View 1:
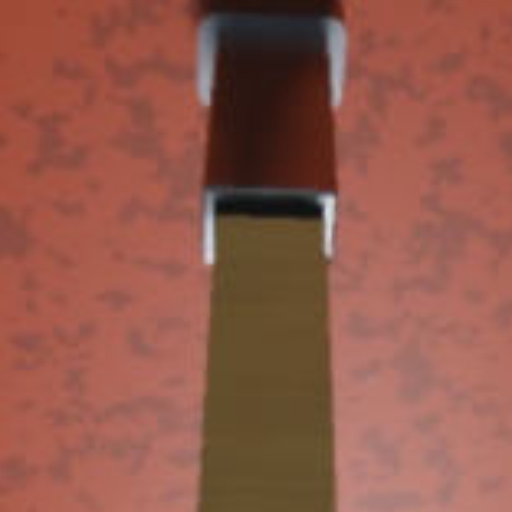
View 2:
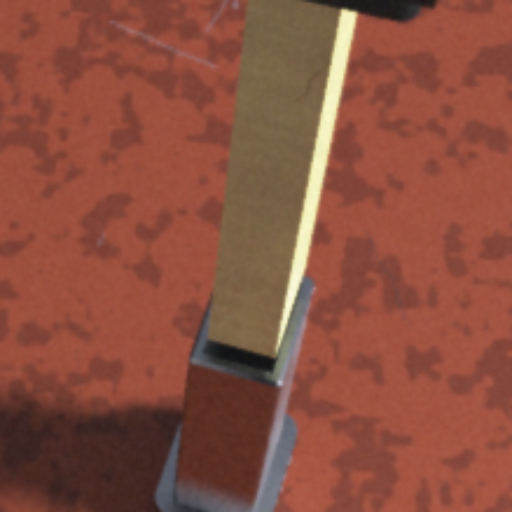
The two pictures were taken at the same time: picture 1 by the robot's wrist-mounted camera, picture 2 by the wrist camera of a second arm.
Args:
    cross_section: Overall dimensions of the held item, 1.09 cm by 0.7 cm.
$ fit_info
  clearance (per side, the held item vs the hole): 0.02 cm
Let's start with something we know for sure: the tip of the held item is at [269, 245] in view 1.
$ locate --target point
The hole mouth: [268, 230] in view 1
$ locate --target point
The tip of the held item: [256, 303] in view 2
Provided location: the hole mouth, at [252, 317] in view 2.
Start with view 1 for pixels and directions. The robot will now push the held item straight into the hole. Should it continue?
Yes. It's lined up and straight, so guide it straight in.
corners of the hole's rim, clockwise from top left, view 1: [213, 199], [325, 203], [320, 260], [212, 256]
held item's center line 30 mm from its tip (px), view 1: [266, 469]
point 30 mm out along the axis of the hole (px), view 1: [264, 448]
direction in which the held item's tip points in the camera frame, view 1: [0.00, -0.76, 0.65]
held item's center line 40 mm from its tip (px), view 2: [299, 37]
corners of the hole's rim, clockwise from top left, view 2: [233, 263], [302, 282], [272, 373], [202, 353]
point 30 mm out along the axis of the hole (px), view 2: [285, 136]
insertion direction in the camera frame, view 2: [-0.01, 0.41, 0.91]
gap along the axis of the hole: 2.5 mm
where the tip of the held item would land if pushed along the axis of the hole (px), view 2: [254, 316]
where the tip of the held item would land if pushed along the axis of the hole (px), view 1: [269, 230]

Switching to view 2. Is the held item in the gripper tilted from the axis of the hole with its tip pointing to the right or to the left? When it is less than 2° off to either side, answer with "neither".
neither
